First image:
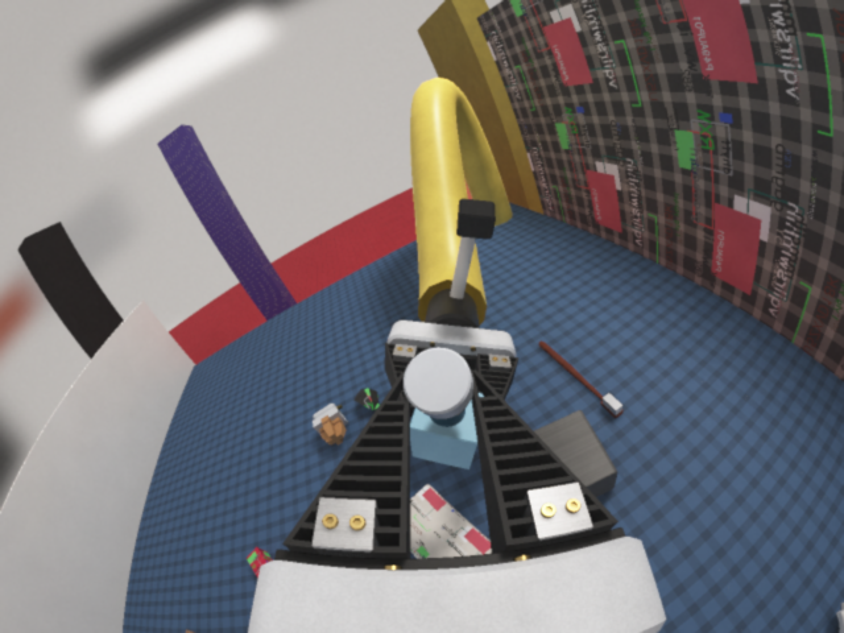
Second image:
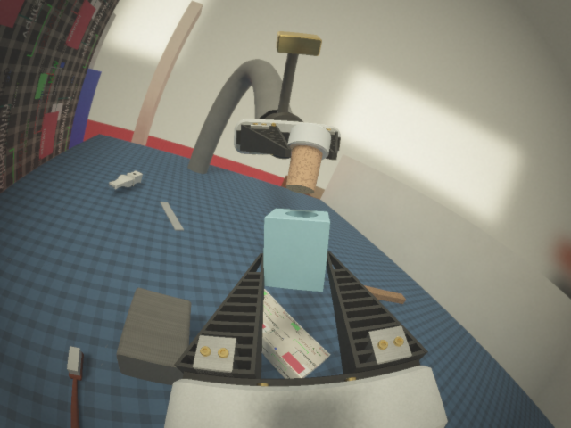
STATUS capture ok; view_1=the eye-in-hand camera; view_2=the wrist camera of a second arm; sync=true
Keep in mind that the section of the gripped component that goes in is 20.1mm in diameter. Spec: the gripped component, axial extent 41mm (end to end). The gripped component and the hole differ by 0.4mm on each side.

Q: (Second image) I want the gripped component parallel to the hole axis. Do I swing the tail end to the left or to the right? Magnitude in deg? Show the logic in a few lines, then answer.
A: Tip at (300, 189)
30 mm back along its center line: (308, 147)
If it were straight, that would be at (302, 142)
The difference has a component of 6.4 px to the right
At about 1.54 px/mm, that's 6.4 / 1.54 = 4.2 mm
Its tail end leans asin(4.2 / 30) = 8° that way, so its tip points to the left
Answer: 8 degrees left
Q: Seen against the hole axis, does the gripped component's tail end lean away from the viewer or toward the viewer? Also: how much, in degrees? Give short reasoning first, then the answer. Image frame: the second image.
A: If it were straight, the gripped component would be seen about 86° from end-on
It's seen about 106° from end-on
Its tail end leans 106 - 86 = 20° away from the viewer, so its tip points toward the viewer
Answer: 20 degrees away
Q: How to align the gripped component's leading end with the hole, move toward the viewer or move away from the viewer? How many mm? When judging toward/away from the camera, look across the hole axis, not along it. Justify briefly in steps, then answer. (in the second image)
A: The second image: tip at (300, 189), hole at (301, 214)
The first image: tip at (451, 398), hole at (446, 410)
Let g be the gap along the axis, d the offset away from the second image's camera, and s the offset to the right in the second image
s ≈ -1.8 mm
In the second image it looks 15.5 mm out along the axis: 0.98 g + 0.18 d = 15.5
In the first image it looks 6.1 mm out along the axis: 0.47 g - 0.88 d + 0.08 s = 6.1
Solving: g = 15.6 mm, d = 1.2 mm
Answer: 1.2 mm toward
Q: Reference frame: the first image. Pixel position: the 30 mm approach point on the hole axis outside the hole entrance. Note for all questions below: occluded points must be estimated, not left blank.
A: (449, 381)
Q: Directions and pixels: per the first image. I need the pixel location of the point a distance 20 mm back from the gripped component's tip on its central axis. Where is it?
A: (444, 390)
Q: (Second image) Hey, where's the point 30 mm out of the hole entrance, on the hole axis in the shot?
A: (304, 166)
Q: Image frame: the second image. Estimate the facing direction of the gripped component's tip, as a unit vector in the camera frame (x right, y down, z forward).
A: [-0.20, 0.97, -0.16]
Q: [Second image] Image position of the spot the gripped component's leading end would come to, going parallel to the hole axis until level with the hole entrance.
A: (298, 213)
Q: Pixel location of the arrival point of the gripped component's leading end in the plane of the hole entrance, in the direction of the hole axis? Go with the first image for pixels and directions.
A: (449, 412)
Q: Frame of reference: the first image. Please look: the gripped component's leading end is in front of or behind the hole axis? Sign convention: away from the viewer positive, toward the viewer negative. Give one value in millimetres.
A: -1.4
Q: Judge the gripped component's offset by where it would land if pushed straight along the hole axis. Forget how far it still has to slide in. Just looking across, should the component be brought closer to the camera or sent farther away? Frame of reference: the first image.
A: farther away
